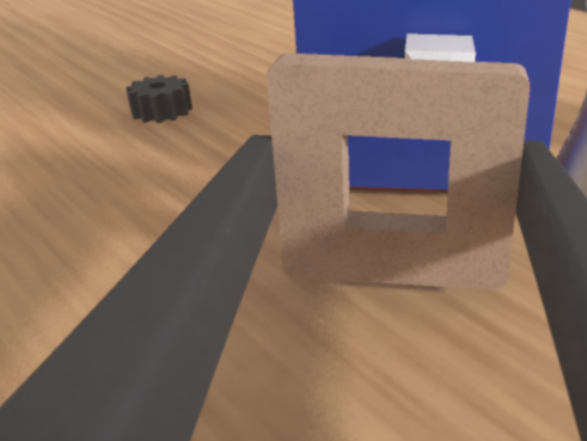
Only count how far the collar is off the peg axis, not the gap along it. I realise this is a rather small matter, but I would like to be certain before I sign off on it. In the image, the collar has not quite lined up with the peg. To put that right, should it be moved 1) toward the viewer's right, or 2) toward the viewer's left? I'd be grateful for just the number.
1

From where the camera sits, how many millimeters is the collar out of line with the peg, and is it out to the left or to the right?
8.9 mm, to the left

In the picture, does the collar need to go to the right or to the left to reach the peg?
It needs to go to the right.

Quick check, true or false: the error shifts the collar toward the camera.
False

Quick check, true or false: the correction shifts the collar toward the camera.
True

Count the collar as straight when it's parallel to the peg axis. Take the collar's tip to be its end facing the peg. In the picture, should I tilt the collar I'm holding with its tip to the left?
Yes

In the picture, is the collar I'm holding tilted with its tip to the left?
No

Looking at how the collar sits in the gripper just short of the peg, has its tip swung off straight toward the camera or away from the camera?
Its tip has swung 2° away from the camera.
